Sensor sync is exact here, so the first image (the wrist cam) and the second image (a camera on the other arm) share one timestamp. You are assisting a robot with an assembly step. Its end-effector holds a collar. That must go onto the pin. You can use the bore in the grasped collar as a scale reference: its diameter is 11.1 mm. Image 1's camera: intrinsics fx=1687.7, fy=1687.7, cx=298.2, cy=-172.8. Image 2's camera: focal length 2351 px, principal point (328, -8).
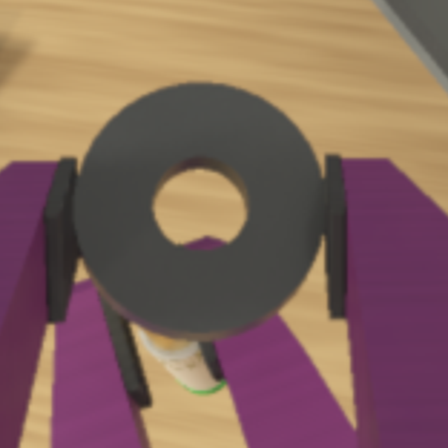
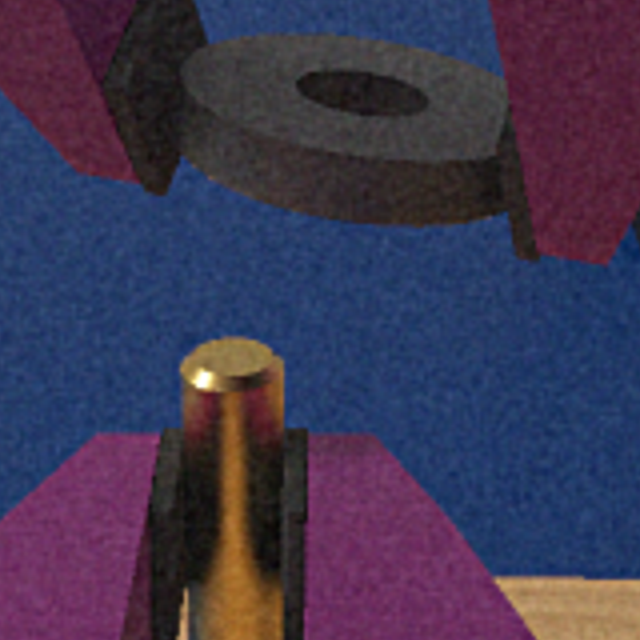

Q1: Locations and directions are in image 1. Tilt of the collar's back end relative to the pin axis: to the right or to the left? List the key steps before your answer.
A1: Leading end at (199, 215)
10 mm back along its center line: (202, 192)
If it were straight, that would be at (192, 199)
The difference has a component of 9.9 px to the right
At about 8.75 px/mm, that's 9.9 / 8.75 = 1.1 mm
Its back end leans asin(1.1 / 10) = 6° that way, so its leading end points to the left
Answer: Right
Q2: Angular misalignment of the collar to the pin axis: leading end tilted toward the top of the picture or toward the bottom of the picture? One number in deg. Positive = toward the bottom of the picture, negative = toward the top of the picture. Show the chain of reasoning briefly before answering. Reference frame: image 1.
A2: Leading end at (199, 215)
10 mm back along its center line: (202, 192)
If it were straight, that would be at (192, 199)
The difference has a component of 7.4 px toward the top of the picture
At about 8.82 px/mm, that's 7.4 / 8.82 = 0.8 mm
Its back end leans asin(0.8 / 10) = 5° that way, so its leading end points toward the bottom of the picture
Answer: 5
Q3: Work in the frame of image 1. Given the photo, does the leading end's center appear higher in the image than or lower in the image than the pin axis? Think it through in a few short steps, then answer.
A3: Leading end at (199, 215), pin at (138, 277)
Gap along the axis ≈ 17.4 mm
Pushed straight on, it lands at (209, 238)
Its miss has a component of 38.0 px toward the top of the picture
Scale that way ≈ 7.95 px/mm
Offset = 38.0 / 7.95 = 4.8 mm
Answer: Higher
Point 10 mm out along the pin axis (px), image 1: (130, 265)
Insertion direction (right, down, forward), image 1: [0.02, 0.39, 0.92]
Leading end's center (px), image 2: (353, 155)
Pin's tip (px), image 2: (232, 356)
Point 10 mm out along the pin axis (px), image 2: (230, 247)
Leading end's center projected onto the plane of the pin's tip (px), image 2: (352, 348)
